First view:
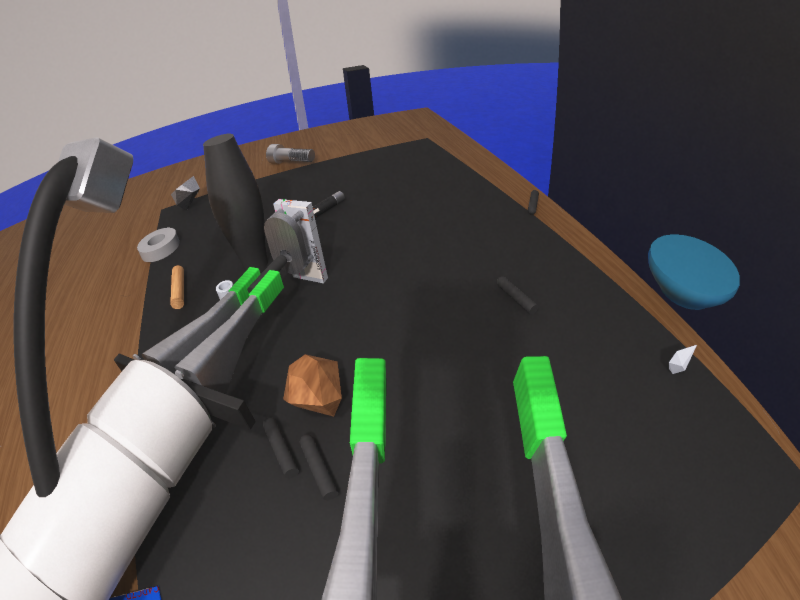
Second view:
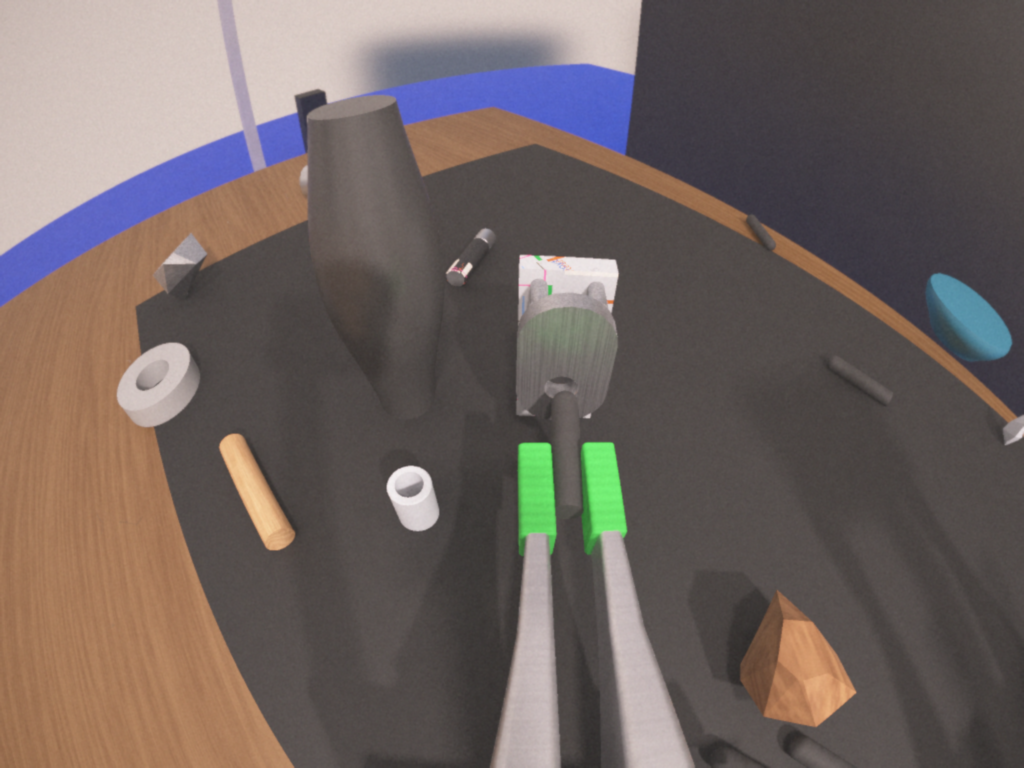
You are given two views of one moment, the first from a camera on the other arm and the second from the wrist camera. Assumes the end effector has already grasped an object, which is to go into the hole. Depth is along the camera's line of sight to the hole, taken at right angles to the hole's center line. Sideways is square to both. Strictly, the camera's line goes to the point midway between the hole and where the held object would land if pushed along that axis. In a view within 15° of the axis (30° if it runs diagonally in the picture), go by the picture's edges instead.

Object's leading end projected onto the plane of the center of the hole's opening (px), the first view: (286, 255)
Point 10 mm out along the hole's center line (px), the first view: (278, 264)
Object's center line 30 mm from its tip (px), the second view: (566, 483)
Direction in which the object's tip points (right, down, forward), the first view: [0.37, -0.63, 0.68]
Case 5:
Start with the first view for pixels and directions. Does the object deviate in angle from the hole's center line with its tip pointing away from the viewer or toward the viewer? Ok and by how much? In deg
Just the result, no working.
0°
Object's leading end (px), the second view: (564, 394)
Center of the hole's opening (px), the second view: (561, 388)
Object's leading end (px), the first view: (284, 257)
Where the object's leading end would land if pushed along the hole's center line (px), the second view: (564, 386)
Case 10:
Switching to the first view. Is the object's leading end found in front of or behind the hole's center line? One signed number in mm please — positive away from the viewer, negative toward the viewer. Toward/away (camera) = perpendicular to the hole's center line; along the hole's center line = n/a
-1.1
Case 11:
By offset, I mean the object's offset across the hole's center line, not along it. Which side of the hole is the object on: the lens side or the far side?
the lens side
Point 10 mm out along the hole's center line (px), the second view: (562, 414)
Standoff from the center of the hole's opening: 2.8 mm
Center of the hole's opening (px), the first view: (286, 255)
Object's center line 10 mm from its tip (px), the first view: (276, 266)
